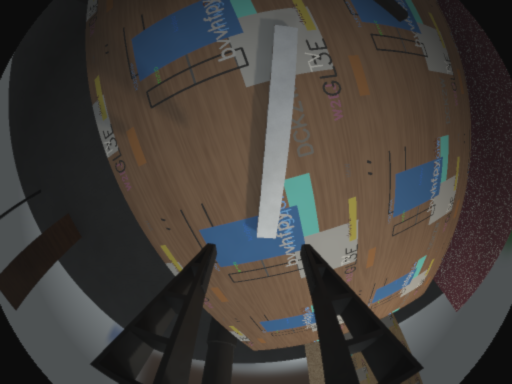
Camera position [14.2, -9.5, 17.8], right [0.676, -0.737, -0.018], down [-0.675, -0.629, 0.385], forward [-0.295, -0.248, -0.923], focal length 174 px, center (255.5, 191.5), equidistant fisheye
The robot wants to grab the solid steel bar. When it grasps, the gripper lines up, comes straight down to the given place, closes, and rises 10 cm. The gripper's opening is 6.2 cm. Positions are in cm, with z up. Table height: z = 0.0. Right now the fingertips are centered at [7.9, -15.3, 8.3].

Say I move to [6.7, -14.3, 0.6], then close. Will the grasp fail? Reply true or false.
true

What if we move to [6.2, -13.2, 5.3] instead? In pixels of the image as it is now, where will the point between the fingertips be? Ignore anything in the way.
[227, 226]

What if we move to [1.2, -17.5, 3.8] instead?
[233, 264]

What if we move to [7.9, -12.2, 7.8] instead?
[225, 221]

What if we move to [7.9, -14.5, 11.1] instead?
[247, 274]

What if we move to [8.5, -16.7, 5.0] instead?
[274, 230]

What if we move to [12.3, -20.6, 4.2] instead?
[328, 223]

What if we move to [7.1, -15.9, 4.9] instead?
[257, 234]

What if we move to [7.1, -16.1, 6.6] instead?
[258, 246]
